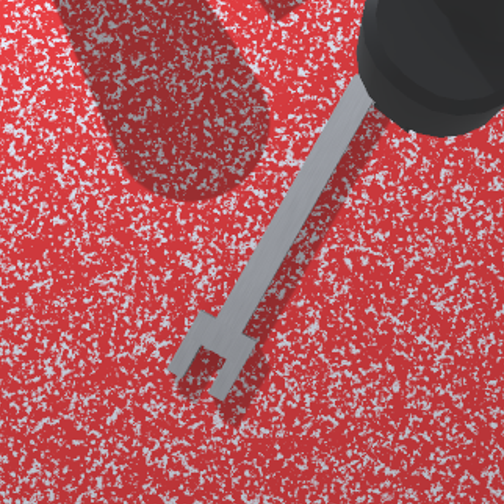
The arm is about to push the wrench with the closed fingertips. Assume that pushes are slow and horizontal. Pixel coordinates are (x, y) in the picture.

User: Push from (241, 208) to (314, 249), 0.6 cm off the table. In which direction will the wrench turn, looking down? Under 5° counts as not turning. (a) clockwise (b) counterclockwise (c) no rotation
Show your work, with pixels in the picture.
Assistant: In the picture, it goes mostly right.
The center of mass is at (274, 245).
The push's line passes above the center of mass.
Pushing right, above the center of mass, turns it clockwise.
Answer: a
